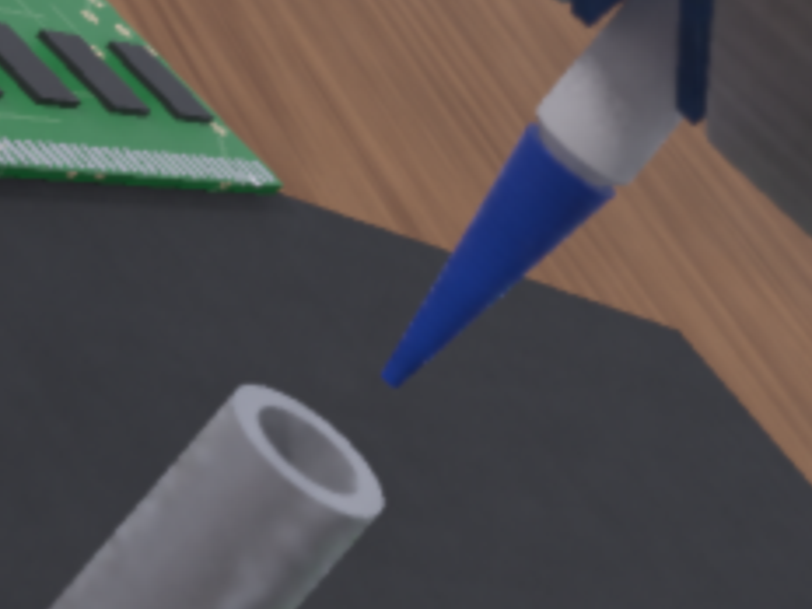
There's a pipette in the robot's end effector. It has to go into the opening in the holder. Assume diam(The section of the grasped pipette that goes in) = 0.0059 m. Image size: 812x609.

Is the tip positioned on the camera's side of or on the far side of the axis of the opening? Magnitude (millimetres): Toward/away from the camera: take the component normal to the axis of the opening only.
1.0 mm to the far side

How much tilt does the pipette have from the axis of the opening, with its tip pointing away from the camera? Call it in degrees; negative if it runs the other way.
0

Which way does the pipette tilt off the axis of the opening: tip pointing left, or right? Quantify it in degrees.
1 deg right

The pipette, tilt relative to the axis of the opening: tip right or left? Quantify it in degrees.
1 deg right

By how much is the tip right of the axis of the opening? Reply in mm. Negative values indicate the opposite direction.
+0.8

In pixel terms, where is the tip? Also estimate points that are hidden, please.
x=389, y=380

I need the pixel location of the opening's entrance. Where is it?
x=308, y=450

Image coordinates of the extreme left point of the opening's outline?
x=260, y=409

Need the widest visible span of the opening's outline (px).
128

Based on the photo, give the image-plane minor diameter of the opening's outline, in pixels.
46

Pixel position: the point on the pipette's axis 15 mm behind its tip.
x=565, y=167

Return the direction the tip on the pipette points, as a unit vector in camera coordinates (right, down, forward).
[-0.63, 0.77, 0.11]

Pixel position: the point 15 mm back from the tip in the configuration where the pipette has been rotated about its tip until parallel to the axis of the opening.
x=570, y=171

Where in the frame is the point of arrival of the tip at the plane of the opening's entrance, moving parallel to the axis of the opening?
x=324, y=455
